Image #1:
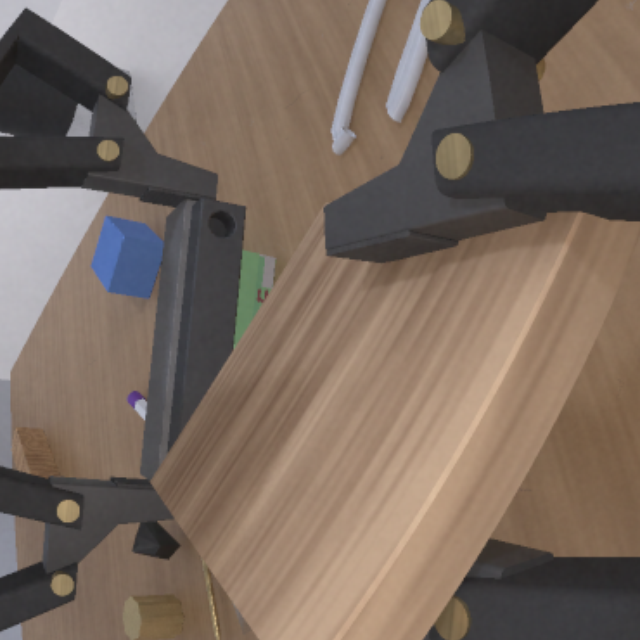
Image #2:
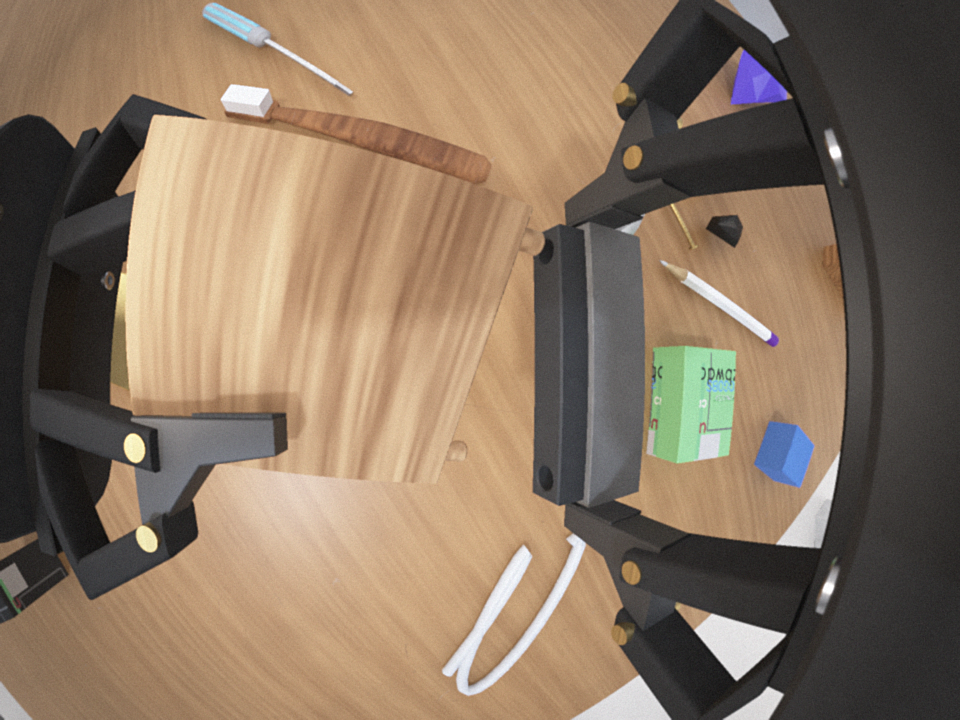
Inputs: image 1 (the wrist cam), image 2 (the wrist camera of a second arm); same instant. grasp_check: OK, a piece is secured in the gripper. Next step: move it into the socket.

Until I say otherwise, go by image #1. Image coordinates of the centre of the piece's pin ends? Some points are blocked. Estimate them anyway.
x=248, y=349
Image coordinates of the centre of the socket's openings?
x=211, y=340
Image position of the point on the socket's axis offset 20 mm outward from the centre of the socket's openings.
x=248, y=333
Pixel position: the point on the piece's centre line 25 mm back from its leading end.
x=304, y=366
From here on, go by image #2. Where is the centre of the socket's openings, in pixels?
x=546, y=365
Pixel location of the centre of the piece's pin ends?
x=499, y=357
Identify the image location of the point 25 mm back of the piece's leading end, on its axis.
x=377, y=335
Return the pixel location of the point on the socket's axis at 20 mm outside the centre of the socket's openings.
x=455, y=366
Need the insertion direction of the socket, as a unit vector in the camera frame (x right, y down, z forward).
[0.90, 0.00, 0.44]
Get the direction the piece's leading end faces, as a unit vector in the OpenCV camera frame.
[0.89, 0.15, 0.44]
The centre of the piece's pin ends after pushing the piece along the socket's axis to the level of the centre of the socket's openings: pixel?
x=534, y=357
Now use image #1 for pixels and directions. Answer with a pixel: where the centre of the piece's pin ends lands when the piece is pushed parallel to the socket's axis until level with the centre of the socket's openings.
x=232, y=351
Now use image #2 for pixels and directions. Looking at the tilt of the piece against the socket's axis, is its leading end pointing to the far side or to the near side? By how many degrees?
0°
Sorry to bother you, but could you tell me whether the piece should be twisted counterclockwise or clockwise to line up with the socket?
Counterclockwise
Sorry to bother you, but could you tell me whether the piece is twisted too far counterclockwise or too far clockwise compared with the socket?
Clockwise
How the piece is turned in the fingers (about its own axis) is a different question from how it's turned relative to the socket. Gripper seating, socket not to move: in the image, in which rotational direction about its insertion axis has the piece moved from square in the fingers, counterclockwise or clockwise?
Clockwise
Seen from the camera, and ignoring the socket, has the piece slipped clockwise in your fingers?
Yes
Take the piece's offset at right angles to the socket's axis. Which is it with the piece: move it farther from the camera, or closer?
Move it closer to the camera, 4.6 mm.
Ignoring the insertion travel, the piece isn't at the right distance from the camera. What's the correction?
Bring it closer to the camera.
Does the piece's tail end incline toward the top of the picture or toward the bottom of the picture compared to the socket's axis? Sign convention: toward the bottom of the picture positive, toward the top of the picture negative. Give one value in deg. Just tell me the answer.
-9
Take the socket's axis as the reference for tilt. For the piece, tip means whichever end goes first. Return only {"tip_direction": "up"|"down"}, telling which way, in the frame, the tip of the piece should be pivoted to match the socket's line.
{"tip_direction": "up"}
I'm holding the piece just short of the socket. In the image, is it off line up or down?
up
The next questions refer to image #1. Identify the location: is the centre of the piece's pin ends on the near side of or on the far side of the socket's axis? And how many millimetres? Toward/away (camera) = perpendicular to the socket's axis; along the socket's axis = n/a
4.0 mm to the far side
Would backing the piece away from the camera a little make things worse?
Yes
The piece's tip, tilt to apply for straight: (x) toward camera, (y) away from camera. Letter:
x
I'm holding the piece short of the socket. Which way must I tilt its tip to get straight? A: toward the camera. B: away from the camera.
A
